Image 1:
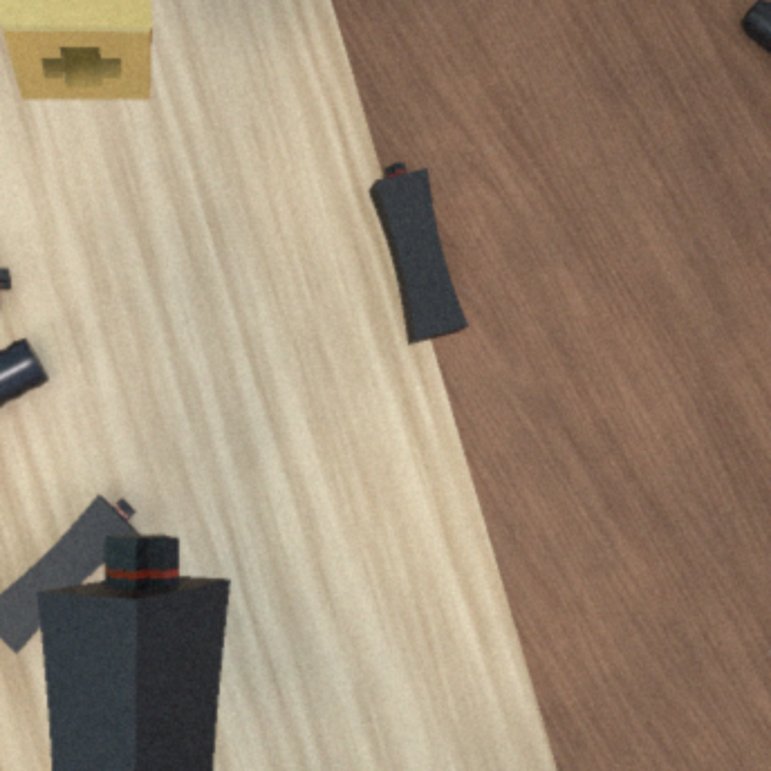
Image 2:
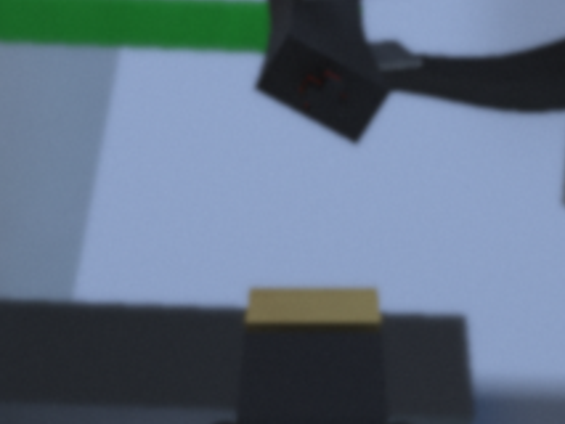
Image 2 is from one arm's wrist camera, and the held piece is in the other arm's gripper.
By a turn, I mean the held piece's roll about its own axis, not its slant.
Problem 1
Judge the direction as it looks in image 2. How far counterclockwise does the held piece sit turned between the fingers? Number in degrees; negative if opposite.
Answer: -28

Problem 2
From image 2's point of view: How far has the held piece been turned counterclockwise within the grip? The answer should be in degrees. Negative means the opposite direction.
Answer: -28
